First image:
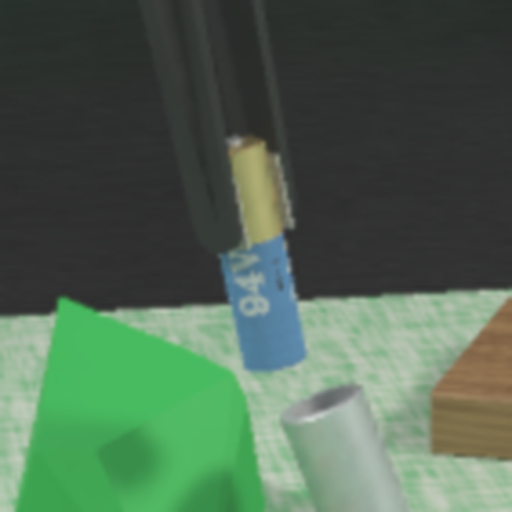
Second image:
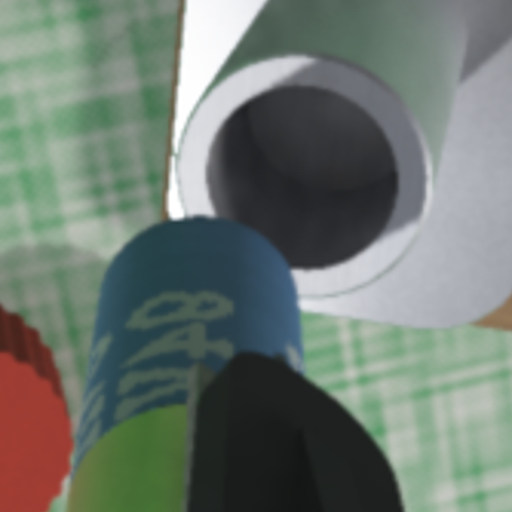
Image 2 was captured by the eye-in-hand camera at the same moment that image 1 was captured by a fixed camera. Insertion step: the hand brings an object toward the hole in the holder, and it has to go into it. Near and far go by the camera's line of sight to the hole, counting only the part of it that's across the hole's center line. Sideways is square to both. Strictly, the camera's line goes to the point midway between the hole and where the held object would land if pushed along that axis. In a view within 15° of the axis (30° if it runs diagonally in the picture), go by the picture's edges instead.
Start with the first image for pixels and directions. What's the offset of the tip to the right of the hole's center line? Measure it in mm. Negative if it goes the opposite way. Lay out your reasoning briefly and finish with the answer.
Tip at (275, 362), hole at (320, 402)
Gap along the axis ≈ 13.6 mm
Pushed straight in, it lands at (297, 417)
Its miss has a component of 26.8 px left
Scale that way ≈ 4.5 px/mm
Offset = 26.8 / 4.5 = 6.0 mm
Answer: -6.0
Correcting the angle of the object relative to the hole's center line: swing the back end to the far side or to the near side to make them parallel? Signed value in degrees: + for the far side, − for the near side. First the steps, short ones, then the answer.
If it were straight, the object would be seen about 76° from end-on
It's seen about 73° from end-on
Its back end leans 76 - 73 = 3° to the near side, so its tip points to the far side
Answer: +3
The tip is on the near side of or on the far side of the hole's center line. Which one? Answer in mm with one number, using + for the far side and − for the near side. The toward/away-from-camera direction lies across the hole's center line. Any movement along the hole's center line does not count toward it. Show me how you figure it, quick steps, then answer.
The first image: tip at (275, 362), hole at (320, 402)
The second image: tip at (198, 306), hole at (301, 179)
Let g be the gap along the axis, d the offset away from the first image's camera, and s the offset to the right in the first image
s ≈ -6.0 mm
In the first image it looks 11.9 mm out along the axis: 0.97 g + 0.26 d = 11.9
In the second image it looks 11.2 mm out along the axis: 0.34 g - 0.83 d - 0.44 s = 11.2
Solving: g = 13.5 mm, d = -4.8 mm
Answer: -4.8
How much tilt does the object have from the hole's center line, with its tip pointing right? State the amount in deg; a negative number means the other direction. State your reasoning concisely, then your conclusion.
Tip at (275, 362)
50 mm back along its center line: (231, 145)
If it were straight, that would be at (193, 154)
The difference has a component of 38.6 px right
At about 4.63 px/mm, that's 38.6 / 4.63 = 8.3 mm
Its back end leans asin(8.3 / 50) = 10° that way, so its tip points left
Answer: -10
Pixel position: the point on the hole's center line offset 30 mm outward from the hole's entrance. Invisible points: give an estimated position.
(272, 280)
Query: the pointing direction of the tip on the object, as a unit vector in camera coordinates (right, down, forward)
[0.17, 0.94, 0.28]
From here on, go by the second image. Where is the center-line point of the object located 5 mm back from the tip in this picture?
(197, 336)
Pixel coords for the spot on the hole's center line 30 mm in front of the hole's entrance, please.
(234, 329)
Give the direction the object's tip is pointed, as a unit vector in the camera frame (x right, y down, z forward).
[0.00, -0.42, 0.91]
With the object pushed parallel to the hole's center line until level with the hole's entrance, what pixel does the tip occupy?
(231, 241)
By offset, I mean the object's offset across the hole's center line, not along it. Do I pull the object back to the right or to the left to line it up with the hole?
right
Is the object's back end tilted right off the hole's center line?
yes
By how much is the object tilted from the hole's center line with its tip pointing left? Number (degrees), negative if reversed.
+10
